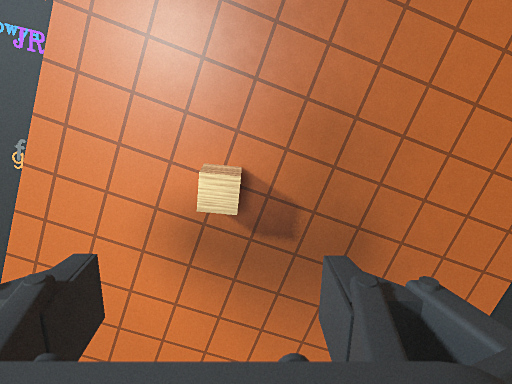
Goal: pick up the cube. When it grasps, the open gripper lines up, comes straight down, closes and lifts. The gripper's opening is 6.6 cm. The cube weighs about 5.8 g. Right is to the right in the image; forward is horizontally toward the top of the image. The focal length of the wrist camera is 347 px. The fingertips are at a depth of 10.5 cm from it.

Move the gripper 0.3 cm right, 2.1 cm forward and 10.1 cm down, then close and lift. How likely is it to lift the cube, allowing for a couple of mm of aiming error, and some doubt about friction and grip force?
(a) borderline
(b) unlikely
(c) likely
a

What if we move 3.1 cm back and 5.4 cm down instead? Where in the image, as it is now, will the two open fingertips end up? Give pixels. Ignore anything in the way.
(155, 281) and (294, 281)

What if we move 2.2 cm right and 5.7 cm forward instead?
(160, 86) and (417, 91)
